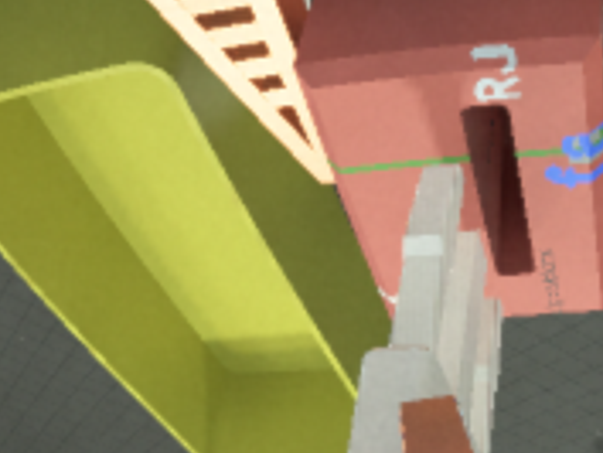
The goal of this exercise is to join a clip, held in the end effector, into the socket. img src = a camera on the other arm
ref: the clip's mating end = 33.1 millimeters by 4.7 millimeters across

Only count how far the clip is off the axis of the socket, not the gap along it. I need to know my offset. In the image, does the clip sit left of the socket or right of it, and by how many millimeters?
Left of it, 4 mm
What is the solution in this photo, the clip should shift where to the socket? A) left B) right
B
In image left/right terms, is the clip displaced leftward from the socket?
Yes
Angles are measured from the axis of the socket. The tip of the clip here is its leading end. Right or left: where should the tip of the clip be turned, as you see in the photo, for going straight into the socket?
left
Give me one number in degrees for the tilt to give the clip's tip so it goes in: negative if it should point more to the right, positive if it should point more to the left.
+3.4°
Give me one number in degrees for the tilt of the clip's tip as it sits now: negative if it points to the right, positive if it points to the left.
-3.4°
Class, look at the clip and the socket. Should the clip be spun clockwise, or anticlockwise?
clockwise
